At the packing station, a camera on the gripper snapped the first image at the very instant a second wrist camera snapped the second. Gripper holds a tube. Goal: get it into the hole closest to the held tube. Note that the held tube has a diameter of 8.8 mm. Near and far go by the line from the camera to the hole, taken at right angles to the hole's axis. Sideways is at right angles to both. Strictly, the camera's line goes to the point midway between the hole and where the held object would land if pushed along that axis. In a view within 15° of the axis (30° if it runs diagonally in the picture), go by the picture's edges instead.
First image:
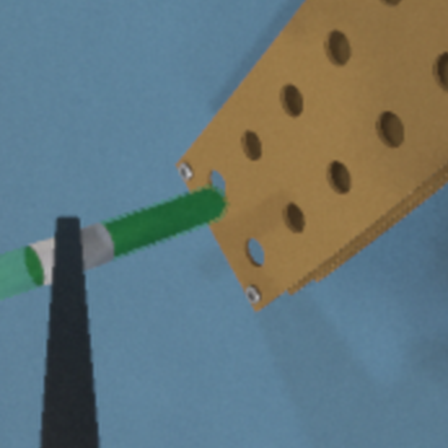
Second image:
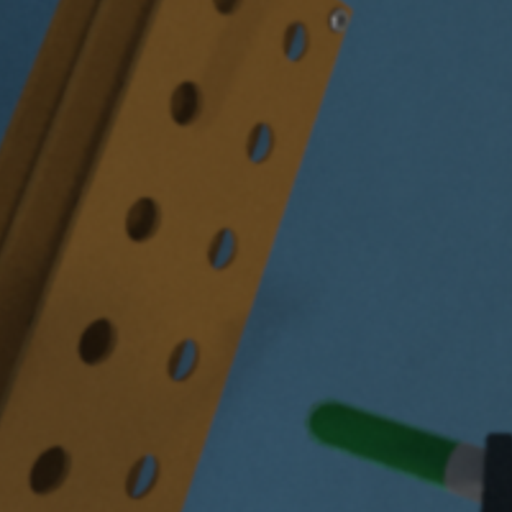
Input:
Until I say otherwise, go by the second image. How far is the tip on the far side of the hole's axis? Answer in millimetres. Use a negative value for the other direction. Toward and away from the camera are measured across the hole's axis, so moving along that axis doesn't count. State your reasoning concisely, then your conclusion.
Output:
The second image: tip at (310, 416), hole at (98, 341)
The first image: tip at (224, 198), hole at (390, 129)
Let g be the gap along the axis, d the offset away from the second image's camera, and s the offset downward in the second image
s ≈ 0.2 mm
In the second image it looks 40.8 mm out along the axis: 0.7 g + 0.71 d = 40.8
In the first image it looks 0.6 mm across the axis (down is positive): -0.98 d - 0.18 s = 0.6
Solving: g = 58.9 mm, d = -0.6 mm
Final answer: -0.6
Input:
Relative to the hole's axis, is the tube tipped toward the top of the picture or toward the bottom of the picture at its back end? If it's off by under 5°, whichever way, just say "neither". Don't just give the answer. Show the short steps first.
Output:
Tip at (310, 416)
30 mm back along its center line: (444, 462)
If it were straight, that would be at (444, 462)
The difference has a component of 0.0 px toward the bottom of the picture
At about 5.94 px/mm, that's 0.0 / 5.94 = 0.0 mm
Its back end leans asin(0.0 / 30) = 0° that way
Final answer: neither
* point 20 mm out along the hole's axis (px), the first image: (339, 150)
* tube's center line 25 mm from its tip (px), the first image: (133, 231)
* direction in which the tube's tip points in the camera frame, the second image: [-0.87, -0.15, 0.46]
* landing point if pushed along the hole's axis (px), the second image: (96, 341)
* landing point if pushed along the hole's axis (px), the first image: (391, 131)
